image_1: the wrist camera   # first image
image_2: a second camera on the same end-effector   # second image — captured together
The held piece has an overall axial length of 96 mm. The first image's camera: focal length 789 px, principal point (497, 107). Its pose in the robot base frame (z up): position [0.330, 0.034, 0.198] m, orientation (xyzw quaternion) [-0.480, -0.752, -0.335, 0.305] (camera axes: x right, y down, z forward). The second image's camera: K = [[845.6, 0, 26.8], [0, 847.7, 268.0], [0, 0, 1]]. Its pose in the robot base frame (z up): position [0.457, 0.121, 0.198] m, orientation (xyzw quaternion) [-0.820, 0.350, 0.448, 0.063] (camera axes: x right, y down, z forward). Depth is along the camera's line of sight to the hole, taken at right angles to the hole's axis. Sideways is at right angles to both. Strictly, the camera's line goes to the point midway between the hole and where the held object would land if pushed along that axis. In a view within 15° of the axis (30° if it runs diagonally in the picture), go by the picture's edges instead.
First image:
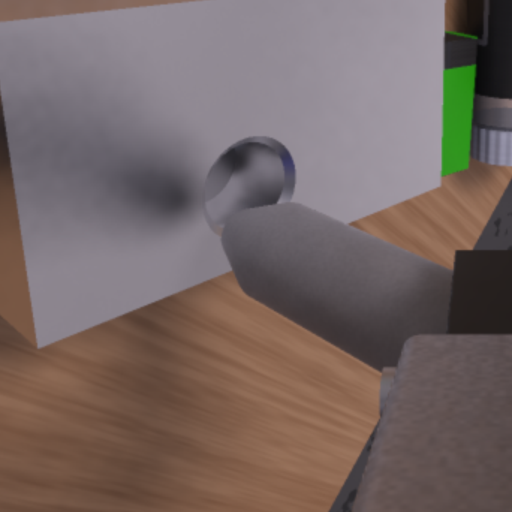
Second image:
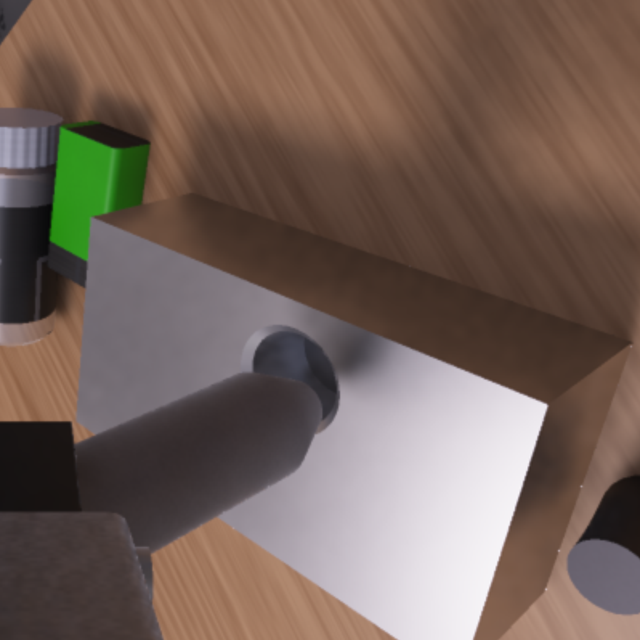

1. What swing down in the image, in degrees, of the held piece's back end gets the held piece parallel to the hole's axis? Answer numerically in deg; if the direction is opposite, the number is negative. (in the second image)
1

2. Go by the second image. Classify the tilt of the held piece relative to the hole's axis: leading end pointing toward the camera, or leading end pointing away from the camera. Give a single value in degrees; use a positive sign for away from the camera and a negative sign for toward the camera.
0

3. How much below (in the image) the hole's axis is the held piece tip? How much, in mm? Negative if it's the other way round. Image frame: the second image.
5.1

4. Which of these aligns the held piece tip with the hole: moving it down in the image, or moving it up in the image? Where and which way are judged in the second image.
Up

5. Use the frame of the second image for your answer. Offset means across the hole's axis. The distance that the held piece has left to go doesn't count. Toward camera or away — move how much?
9.1 mm away from the camera.

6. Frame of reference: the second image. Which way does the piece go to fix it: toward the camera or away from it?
Away from the camera, 9.1 mm.

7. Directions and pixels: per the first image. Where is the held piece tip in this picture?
(242, 232)

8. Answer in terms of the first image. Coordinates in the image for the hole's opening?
(251, 188)

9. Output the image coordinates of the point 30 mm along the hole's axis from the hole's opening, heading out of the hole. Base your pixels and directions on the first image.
(343, 230)

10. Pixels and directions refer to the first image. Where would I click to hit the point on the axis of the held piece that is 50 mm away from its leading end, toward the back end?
(427, 326)

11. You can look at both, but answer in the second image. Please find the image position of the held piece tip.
(299, 405)

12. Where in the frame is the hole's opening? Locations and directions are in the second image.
(287, 380)

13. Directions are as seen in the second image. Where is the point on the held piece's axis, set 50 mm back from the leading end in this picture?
(101, 503)

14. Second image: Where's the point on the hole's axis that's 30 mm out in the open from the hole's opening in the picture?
(189, 428)

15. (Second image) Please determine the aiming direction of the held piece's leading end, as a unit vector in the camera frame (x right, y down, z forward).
[0.79, -0.20, 0.58]

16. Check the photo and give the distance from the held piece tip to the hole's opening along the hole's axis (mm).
11.2 mm

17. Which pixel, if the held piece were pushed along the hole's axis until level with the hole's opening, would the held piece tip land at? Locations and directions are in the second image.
(333, 387)

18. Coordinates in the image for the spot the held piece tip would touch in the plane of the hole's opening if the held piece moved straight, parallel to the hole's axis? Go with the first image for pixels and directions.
(211, 216)

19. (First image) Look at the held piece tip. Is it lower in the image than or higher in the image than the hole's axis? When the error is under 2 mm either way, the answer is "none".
Lower

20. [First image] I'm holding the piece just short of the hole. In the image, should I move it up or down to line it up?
up
